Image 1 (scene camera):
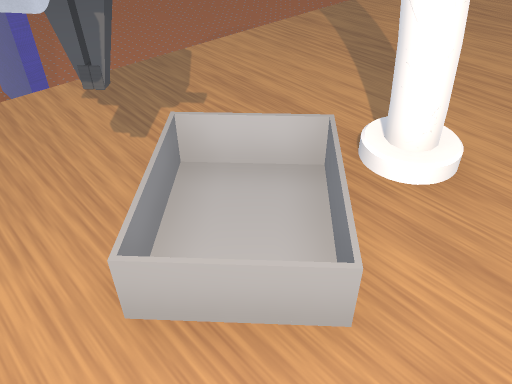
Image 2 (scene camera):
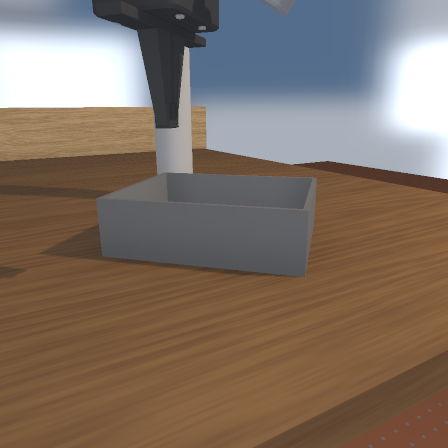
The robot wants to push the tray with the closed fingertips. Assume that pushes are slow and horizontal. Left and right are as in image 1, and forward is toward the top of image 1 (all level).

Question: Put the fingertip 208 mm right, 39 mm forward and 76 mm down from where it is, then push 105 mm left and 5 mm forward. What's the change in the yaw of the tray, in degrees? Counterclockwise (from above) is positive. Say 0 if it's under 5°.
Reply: 28
